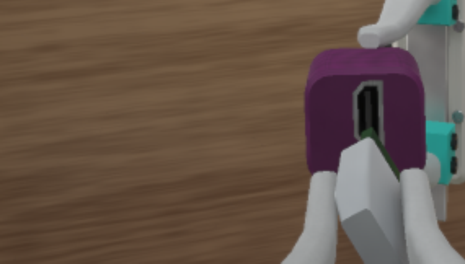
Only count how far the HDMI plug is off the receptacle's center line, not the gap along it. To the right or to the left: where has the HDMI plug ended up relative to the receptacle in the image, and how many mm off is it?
To the right, 2.1 mm
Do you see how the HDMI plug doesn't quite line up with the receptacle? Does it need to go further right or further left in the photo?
It needs to go further left.
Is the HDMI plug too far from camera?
Yes
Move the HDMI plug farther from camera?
No
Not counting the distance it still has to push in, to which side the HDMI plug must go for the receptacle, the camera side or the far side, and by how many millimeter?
To the camera side, 3.3 mm.
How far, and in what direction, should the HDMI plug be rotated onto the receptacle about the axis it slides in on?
29 degrees clockwise
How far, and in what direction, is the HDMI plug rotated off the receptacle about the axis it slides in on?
29 degrees counterclockwise
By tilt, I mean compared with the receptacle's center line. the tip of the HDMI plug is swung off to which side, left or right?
right
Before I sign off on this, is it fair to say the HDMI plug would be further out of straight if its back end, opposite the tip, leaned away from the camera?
Yes
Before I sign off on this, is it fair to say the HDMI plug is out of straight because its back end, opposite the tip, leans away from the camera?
Yes
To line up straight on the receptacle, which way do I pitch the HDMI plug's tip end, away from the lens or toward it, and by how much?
Away from the lens, 2°
